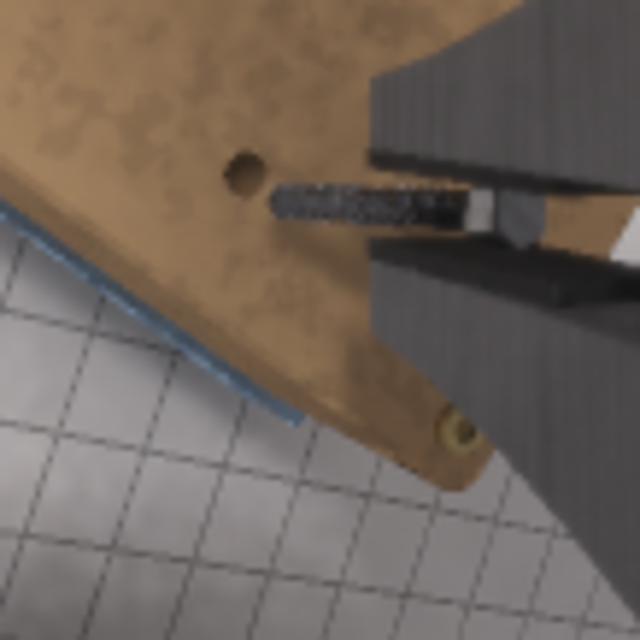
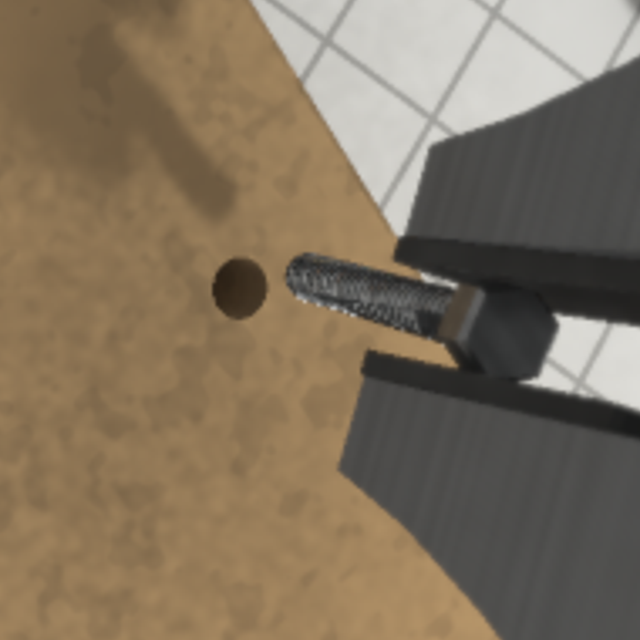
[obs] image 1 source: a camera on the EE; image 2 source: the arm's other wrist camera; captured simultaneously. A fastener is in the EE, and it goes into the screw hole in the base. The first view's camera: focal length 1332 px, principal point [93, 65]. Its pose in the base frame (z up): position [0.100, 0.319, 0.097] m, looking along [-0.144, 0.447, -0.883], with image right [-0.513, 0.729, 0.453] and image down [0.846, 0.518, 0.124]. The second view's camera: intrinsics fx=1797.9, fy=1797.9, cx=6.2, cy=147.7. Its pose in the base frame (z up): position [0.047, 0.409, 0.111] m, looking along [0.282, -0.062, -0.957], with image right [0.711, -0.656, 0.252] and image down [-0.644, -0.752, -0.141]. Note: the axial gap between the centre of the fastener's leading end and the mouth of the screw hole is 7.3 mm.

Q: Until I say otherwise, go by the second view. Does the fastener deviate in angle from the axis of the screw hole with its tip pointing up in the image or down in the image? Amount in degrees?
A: Up, 2.6°
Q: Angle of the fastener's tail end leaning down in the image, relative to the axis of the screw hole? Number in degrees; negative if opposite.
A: 2.6
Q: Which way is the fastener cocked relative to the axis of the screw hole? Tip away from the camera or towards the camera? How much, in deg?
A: Away, 9.7°
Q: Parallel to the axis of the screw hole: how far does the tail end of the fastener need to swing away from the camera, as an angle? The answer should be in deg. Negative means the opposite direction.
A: 9.7
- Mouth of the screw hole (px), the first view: [245, 174]
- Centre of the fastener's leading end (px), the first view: [281, 200]
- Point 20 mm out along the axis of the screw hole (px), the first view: [359, 198]
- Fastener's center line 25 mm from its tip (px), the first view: [503, 212]
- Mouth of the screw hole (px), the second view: [240, 288]
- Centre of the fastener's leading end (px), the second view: [306, 276]
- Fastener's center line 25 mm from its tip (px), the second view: [495, 329]
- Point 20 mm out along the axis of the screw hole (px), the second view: [417, 321]
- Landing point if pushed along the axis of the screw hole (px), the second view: [248, 266]
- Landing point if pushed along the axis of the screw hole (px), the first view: [244, 191]
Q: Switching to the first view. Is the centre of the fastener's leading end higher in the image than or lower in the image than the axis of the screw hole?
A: Lower
